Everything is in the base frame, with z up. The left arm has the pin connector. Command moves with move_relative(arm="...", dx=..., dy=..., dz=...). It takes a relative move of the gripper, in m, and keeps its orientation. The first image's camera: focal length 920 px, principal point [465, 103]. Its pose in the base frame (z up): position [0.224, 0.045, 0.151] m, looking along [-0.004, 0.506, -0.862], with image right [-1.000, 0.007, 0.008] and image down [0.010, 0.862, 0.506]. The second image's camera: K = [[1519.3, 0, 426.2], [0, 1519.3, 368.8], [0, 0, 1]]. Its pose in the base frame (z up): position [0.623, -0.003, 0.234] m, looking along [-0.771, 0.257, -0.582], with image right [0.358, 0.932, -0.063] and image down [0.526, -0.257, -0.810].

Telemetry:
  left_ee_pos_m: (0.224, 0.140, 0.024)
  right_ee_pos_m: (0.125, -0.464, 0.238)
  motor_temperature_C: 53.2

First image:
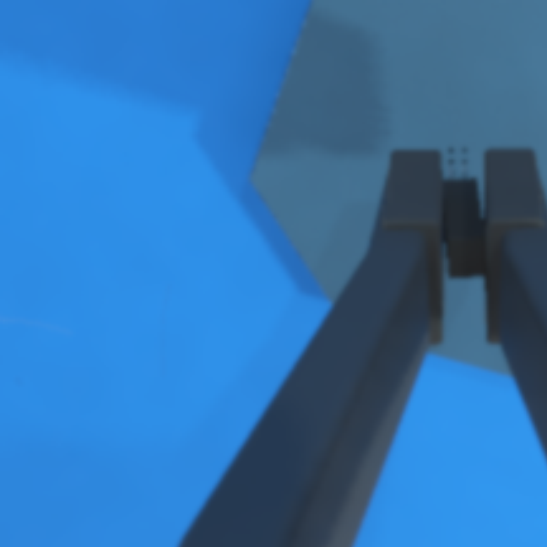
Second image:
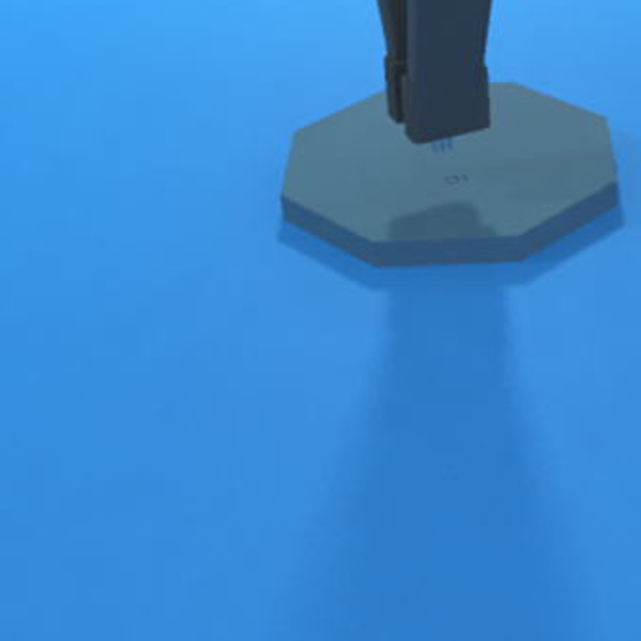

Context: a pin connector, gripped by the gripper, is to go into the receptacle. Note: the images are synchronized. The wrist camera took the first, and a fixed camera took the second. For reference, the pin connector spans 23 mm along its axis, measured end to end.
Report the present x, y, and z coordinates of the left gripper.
(0.224, 0.140, 0.024)
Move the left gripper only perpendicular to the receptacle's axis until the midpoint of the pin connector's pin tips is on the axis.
move_relative(arm="left", dx=0.000, dy=0.004, dz=0.000)
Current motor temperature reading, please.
53.2 C
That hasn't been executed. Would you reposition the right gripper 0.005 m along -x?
move_relative(arm="right", dx=-0.005, dy=0.000, dz=0.000)
